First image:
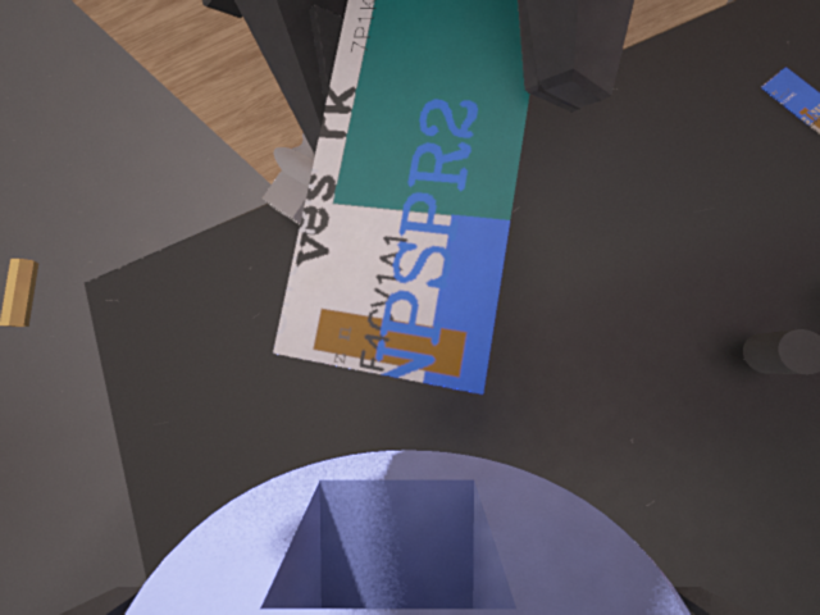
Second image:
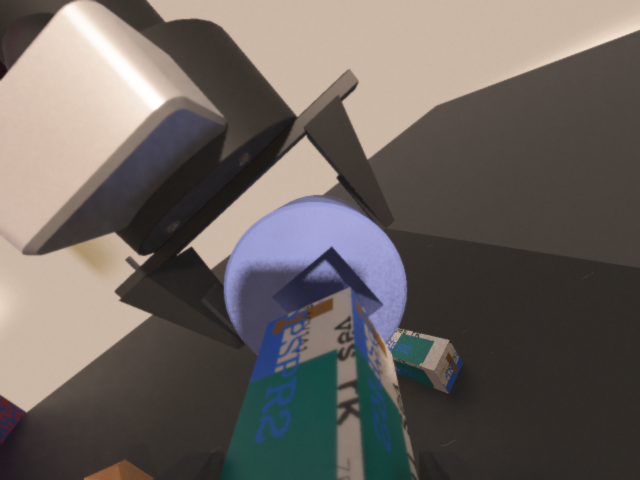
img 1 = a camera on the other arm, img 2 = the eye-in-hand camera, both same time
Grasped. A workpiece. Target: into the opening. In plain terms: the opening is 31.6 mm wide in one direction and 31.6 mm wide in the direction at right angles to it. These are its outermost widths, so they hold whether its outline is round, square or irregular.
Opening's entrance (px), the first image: x=393, y=528
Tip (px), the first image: x=396, y=370
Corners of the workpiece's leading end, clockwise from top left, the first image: x=273, y=353, x=346, y=356, x=484, y=382, x=483, y=394
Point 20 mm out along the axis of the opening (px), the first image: x=393, y=408
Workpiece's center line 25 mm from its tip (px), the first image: x=422, y=225
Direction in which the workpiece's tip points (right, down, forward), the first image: [-0.17, 0.98, -0.10]
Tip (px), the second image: x=330, y=338
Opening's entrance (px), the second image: x=327, y=300
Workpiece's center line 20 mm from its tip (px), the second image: x=329, y=394
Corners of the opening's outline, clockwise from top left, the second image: x=271, y=296, x=331, y=246, x=383, y=305, x=323, y=351
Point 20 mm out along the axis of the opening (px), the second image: x=327, y=324
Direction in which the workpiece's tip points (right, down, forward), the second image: [0.05, -0.42, 0.91]
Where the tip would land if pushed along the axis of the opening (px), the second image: x=330, y=305
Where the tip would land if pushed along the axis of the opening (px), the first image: x=397, y=520

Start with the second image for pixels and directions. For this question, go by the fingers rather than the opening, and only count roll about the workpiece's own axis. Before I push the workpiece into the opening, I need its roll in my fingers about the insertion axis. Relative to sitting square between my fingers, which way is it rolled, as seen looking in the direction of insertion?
Counterclockwise

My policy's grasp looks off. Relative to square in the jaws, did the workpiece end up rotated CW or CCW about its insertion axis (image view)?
CCW

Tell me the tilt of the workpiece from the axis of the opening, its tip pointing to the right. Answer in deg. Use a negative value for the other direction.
2

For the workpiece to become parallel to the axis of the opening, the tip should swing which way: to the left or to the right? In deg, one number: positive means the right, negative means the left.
-2

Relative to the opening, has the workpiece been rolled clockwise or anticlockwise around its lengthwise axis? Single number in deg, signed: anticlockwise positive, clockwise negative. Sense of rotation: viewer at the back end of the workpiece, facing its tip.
-12

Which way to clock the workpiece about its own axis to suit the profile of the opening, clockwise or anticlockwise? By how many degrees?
12° anticlockwise

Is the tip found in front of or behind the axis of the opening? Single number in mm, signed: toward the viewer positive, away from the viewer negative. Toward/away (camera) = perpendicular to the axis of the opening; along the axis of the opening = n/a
-1.9

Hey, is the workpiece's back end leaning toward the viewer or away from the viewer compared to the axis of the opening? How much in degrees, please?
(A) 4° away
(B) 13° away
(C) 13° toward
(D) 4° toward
B

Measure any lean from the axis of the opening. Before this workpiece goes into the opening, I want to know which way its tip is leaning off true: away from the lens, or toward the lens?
Toward the lens

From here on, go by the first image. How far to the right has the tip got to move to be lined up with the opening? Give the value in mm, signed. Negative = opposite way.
-0.6
